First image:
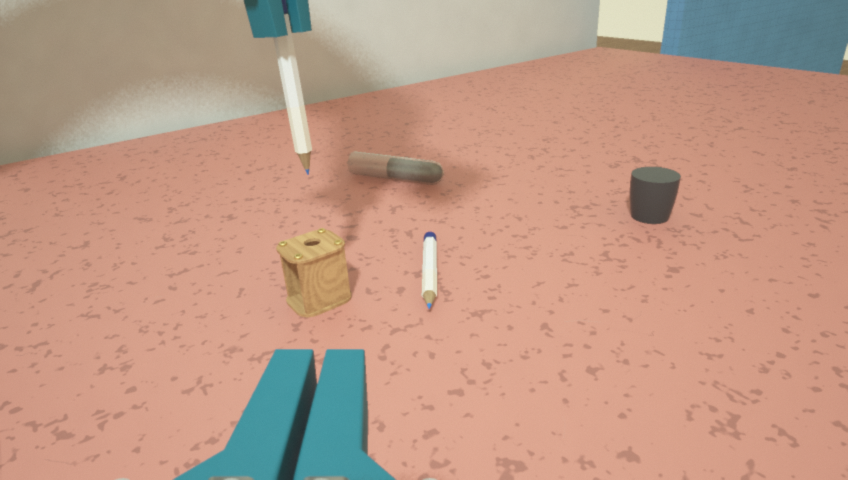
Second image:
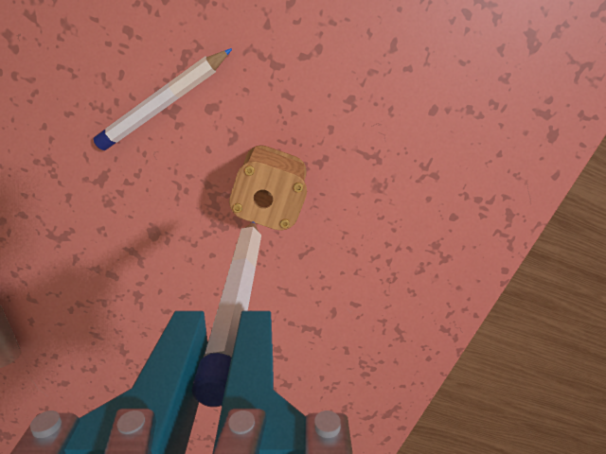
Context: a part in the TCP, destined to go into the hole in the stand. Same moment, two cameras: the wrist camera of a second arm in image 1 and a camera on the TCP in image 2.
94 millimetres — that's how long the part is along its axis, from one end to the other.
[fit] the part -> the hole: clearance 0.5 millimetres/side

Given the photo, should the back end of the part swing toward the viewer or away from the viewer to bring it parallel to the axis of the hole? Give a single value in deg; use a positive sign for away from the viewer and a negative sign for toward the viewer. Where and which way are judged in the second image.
-2
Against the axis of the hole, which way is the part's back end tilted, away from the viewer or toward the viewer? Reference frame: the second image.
away
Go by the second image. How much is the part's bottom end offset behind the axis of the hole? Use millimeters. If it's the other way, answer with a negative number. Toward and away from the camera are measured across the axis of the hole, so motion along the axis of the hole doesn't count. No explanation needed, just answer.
-4.9
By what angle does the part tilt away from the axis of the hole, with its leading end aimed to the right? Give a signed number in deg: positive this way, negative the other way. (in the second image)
-1
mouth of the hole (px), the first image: [312, 242]
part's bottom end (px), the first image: [308, 174]
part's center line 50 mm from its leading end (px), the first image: [291, 85]
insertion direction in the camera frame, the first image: [0.05, 0.89, 0.46]
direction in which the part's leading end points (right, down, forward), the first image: [0.08, 0.89, 0.44]
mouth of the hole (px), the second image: [263, 199]
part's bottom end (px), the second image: [253, 222]
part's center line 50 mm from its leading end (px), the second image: [237, 287]
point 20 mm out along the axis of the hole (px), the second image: [259, 213]
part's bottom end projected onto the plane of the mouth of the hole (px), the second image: [262, 189]
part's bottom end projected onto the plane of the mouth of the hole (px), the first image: [318, 243]
